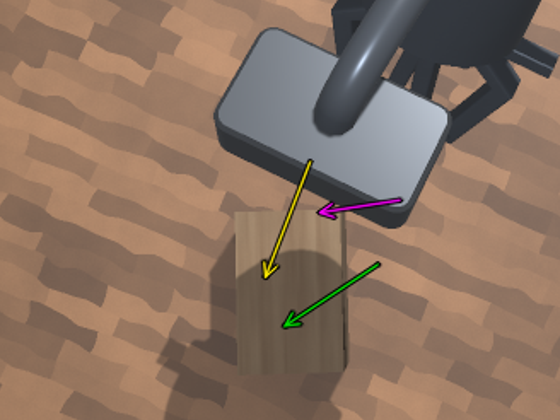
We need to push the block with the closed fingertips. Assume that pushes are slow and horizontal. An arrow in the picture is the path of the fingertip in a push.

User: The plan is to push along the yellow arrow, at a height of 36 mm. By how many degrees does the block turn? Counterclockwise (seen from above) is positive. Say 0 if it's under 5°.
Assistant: 12

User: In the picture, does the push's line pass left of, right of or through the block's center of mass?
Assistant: Left of it

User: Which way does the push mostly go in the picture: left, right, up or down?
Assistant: down

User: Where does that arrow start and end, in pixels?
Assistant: From [310, 161] to [265, 276]
